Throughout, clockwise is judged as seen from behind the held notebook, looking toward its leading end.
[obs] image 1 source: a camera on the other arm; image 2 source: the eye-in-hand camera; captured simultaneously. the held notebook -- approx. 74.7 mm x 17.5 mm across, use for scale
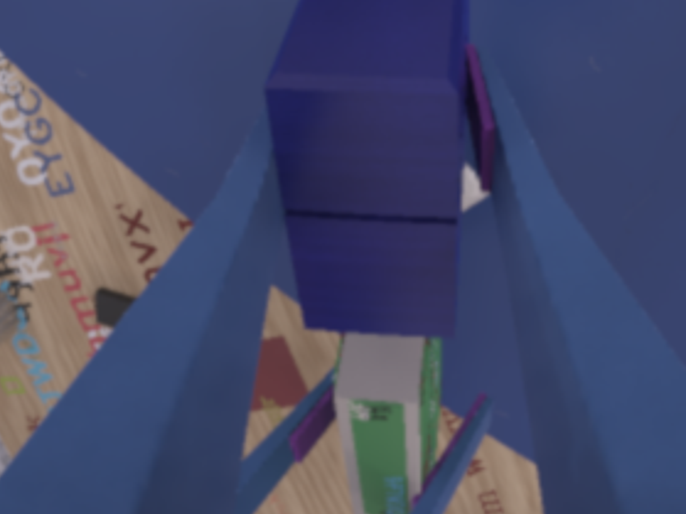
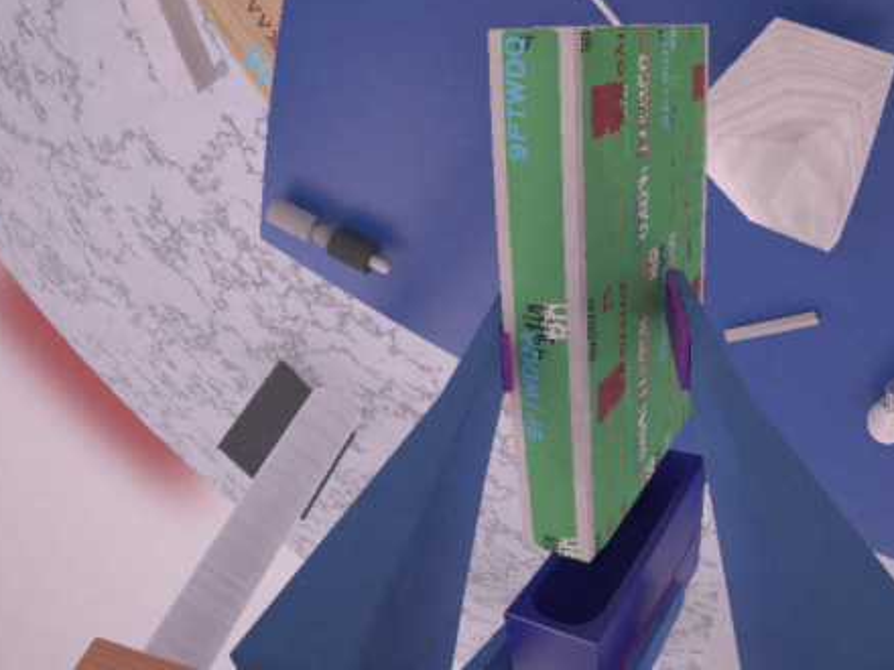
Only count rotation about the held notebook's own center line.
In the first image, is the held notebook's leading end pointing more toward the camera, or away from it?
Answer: Toward
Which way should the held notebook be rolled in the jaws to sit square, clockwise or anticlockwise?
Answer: Anticlockwise
